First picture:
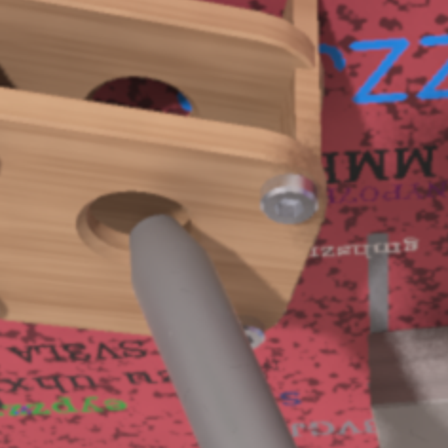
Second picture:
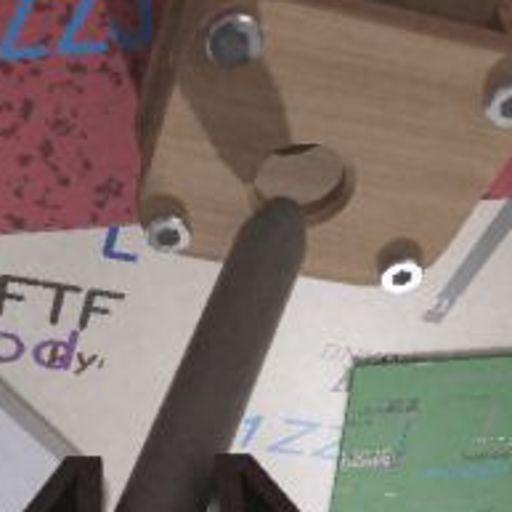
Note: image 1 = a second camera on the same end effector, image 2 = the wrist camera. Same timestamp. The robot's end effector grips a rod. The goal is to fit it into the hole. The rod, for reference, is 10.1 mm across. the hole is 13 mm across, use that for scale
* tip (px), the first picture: (154, 234)
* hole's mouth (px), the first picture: (139, 231)
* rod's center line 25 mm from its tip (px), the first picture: (230, 406)
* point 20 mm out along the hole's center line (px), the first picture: (135, 377)
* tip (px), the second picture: (284, 214)
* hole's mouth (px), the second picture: (301, 187)
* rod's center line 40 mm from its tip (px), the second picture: (191, 437)
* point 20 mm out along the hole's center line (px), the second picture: (316, 294)
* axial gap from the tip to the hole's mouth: 2 mm
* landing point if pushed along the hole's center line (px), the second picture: (282, 203)
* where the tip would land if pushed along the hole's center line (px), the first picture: (154, 217)
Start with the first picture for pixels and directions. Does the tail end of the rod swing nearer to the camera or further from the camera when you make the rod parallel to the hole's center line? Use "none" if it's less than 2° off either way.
further
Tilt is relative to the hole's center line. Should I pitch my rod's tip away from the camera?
No.
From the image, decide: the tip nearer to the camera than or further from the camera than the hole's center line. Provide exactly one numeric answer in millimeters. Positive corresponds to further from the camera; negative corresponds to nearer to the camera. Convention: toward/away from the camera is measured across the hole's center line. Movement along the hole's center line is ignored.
-3
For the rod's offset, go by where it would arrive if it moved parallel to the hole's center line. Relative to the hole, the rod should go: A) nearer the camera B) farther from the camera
B
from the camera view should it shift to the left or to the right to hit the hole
to the left
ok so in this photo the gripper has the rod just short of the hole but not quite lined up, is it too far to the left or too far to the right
too far to the right
